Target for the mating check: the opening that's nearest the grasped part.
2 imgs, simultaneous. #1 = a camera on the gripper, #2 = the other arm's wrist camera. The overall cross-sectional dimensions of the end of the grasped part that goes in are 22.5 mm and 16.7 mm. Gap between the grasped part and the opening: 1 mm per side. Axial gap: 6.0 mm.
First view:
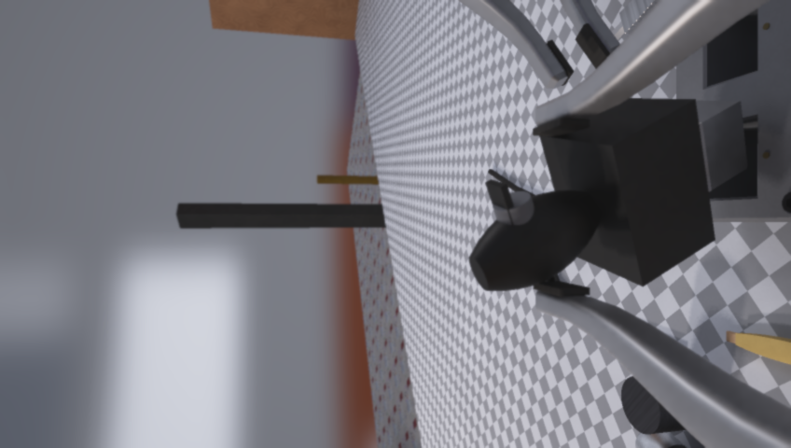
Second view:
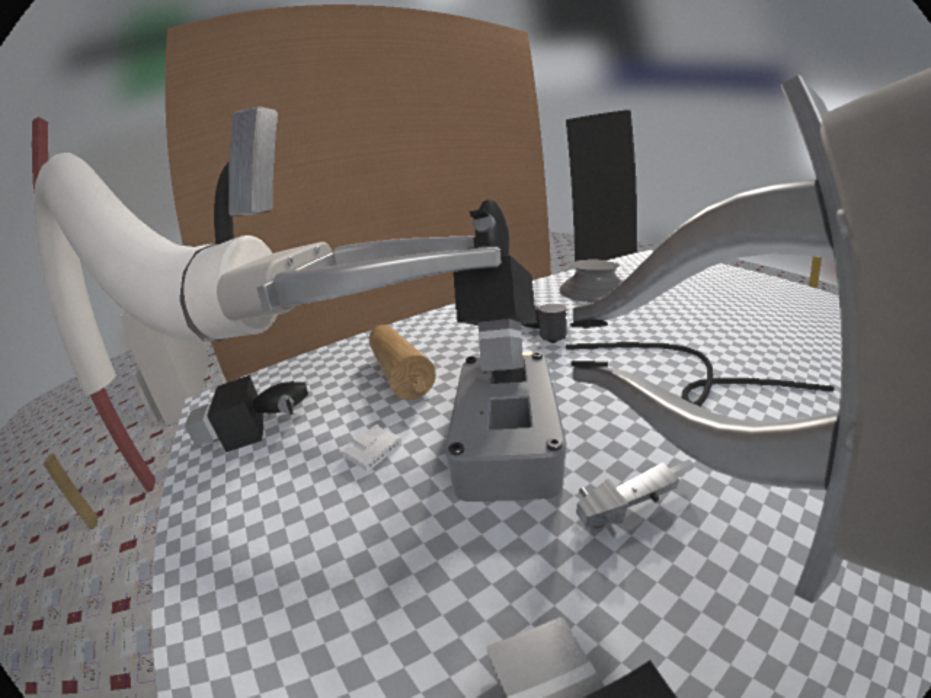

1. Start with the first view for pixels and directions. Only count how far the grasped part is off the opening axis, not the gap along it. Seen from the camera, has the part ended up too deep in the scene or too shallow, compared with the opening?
Too shallow

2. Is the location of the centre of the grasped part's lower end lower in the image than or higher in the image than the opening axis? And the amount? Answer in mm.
9.0 mm higher

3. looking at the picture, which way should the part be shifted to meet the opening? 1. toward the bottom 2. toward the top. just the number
1

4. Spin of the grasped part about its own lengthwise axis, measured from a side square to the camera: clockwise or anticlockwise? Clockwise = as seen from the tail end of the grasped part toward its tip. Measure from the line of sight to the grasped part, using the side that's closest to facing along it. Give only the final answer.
Clockwise

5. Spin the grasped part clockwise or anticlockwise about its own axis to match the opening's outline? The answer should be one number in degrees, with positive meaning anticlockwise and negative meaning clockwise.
16

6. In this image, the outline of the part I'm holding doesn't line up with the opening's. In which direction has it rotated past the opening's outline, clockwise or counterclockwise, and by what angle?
Clockwise, 16°.

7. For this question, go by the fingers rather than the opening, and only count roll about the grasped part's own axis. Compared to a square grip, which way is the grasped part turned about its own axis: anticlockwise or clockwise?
Clockwise

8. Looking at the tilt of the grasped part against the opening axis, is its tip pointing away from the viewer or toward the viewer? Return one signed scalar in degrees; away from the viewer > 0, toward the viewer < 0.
6

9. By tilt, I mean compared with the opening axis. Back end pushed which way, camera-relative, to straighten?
Away from the camera.
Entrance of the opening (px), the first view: (728,160)
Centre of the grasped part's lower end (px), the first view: (719,132)
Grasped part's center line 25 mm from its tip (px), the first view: (661,166)
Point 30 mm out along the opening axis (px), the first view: (650,158)
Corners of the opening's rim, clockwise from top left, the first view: (704,128), (755,117), (755,196), (704,198)
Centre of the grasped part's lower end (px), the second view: (503,369)
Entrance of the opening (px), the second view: (508,370)
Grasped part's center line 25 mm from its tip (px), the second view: (500,322)
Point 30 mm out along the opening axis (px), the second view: (504,321)
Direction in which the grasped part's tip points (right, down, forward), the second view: [0.07, 1.00, -0.02]
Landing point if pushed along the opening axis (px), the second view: (504,379)
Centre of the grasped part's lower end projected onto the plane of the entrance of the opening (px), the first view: (734,132)
